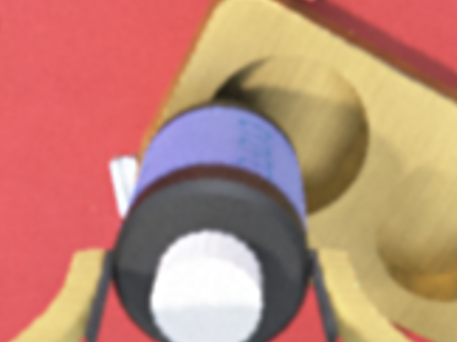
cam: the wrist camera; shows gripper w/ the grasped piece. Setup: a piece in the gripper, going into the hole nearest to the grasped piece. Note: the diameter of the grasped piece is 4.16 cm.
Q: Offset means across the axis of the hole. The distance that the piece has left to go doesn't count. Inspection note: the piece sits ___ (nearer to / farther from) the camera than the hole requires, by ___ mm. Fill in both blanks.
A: Farther from, 5.0 mm
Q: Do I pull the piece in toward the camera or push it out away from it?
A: Pull it in toward the camera, 5.0 mm.
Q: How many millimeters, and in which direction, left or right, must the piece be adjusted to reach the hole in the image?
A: 17.8 mm, right
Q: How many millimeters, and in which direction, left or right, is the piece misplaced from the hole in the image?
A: 17.8 mm, left
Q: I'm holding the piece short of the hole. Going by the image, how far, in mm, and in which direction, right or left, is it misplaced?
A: 17.8 mm, left
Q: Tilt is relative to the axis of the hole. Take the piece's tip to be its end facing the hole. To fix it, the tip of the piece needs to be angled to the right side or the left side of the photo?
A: It needs to be angled to the left side.
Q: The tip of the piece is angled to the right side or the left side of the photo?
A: It is angled to the right side.
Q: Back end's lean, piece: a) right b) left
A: b
